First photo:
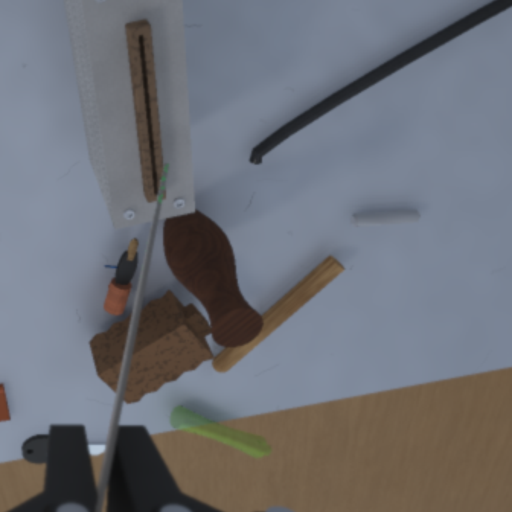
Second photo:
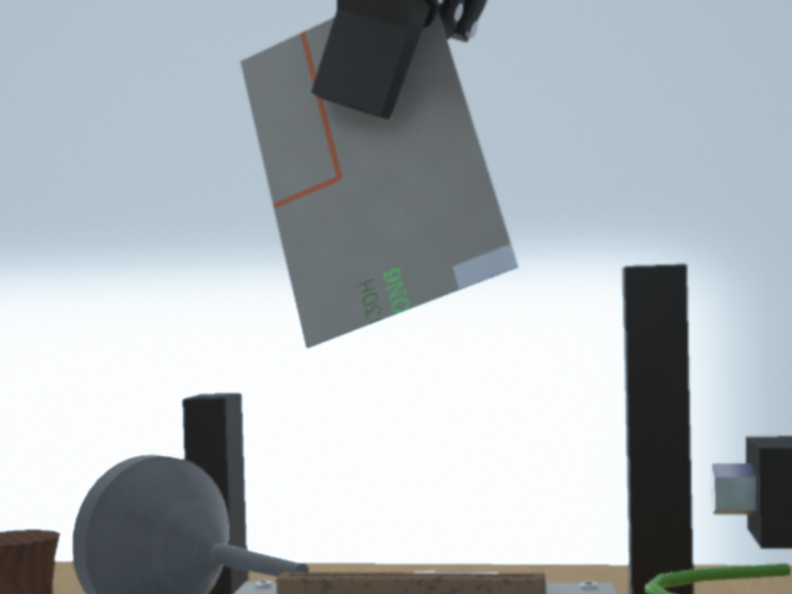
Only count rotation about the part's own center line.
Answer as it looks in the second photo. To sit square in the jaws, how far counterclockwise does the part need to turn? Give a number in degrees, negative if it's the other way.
2.2
